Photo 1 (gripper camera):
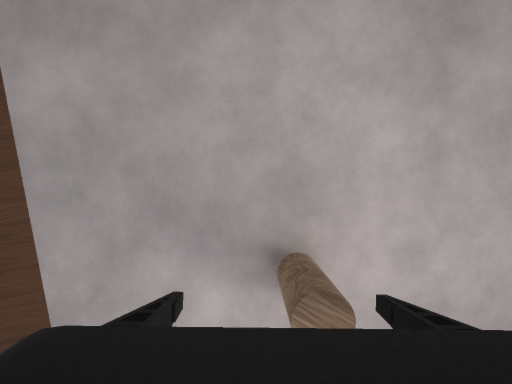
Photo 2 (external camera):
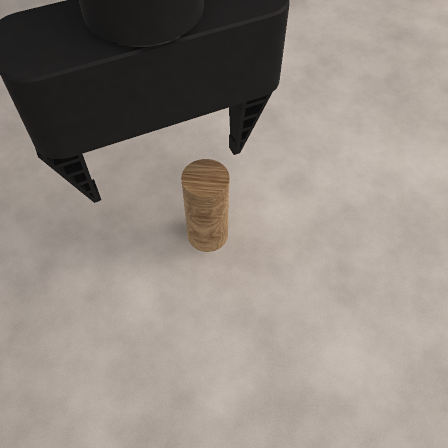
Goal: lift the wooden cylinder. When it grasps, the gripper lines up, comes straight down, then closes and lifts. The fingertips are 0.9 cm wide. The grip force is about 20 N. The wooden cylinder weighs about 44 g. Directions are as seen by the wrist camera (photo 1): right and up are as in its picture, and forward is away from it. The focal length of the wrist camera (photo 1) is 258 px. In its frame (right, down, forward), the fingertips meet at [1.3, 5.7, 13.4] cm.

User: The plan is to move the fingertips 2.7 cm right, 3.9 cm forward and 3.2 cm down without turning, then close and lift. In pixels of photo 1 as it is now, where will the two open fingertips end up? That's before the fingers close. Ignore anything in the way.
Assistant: [240, 323] and [389, 325]

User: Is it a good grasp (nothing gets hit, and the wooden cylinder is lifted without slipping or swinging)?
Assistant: No

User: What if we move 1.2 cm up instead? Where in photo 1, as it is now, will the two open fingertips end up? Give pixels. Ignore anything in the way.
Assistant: [183, 277] and [375, 279]

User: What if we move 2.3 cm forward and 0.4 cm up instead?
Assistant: [194, 277] and [358, 280]
